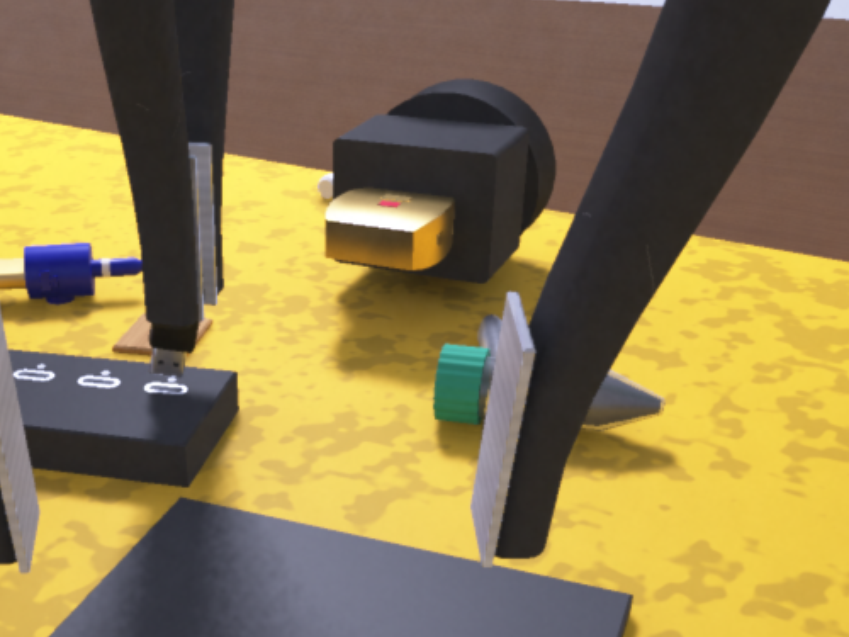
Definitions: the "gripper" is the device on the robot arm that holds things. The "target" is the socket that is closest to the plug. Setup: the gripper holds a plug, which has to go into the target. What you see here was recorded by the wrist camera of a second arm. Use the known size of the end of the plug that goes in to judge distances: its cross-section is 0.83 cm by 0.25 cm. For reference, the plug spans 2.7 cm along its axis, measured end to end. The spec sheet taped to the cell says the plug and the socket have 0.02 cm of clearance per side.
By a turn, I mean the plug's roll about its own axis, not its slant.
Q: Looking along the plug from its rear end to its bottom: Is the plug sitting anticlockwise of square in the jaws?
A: Yes
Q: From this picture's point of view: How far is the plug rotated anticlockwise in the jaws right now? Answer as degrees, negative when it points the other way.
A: 25
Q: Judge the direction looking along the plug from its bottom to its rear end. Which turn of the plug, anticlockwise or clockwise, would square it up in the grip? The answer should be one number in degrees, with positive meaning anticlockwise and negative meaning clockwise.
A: 25
